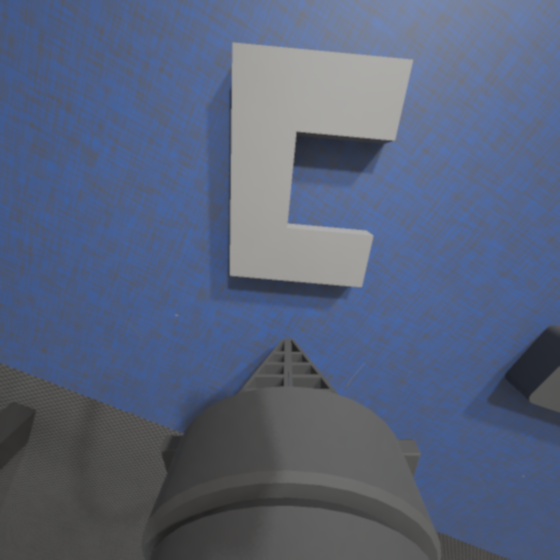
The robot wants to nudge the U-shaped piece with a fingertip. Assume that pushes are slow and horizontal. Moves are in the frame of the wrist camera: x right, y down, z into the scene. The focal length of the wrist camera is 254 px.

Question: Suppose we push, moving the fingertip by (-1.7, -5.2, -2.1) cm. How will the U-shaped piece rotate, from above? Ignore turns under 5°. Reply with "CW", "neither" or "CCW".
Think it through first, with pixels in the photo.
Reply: The push goes from (287, 344) to (258, 259).
In the photo, it goes mostly up.
The center of mass is at (296, 183).
The push's line passes left of the center of mass.
Pushing up, left of the center of mass, turns it clockwise.
Answer: CW
